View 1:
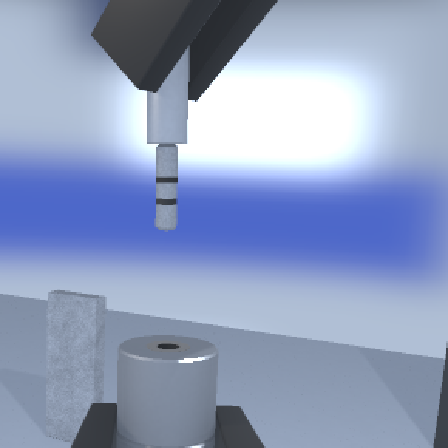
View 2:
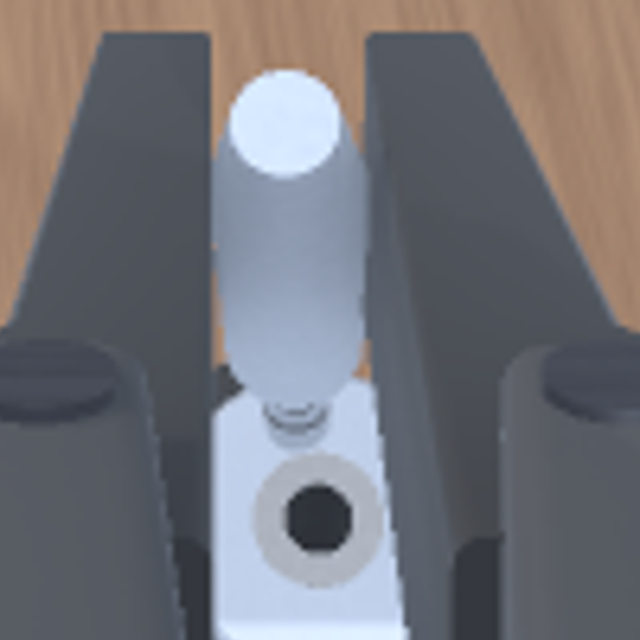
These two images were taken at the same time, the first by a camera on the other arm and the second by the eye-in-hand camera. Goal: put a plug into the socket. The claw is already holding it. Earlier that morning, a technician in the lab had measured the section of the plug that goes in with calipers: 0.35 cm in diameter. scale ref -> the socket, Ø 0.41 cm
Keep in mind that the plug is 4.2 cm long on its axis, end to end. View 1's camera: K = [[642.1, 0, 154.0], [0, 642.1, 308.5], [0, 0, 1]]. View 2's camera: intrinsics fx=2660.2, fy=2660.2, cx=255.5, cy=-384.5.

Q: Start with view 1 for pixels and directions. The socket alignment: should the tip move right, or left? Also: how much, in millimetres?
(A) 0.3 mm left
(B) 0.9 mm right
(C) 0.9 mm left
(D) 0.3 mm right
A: B
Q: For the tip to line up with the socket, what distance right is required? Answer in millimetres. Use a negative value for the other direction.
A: 0.9
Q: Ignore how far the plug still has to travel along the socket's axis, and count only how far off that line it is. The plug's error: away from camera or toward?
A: Toward the camera.
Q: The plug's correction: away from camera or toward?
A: Away from the camera.
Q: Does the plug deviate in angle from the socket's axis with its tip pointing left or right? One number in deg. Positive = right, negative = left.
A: 1
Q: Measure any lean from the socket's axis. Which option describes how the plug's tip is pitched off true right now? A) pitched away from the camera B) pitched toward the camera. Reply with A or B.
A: A
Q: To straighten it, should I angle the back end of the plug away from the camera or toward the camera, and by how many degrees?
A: Away from the camera, 2 degrees
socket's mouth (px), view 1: [168, 346]
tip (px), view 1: [165, 229]
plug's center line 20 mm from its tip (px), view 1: [167, 104]
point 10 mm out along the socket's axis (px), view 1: [169, 290]
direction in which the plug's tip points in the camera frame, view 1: [-0.01, 0.97, 0.23]
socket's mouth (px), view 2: [318, 519]
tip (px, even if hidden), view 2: [297, 420]
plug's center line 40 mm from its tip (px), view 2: [285, 139]
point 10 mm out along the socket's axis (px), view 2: [324, 473]
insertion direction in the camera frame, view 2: [-0.01, 0.54, 0.84]
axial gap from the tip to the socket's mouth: 20.6 mm
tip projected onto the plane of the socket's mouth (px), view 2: [288, 520]
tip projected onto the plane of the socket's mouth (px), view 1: [162, 348]
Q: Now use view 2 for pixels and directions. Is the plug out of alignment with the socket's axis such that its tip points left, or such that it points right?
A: right
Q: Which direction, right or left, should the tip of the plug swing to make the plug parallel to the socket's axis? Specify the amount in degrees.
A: left, 2°
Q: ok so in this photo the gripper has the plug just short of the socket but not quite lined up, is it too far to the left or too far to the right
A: too far to the left
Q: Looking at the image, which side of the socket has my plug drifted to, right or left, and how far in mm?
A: Left, 1.8 mm
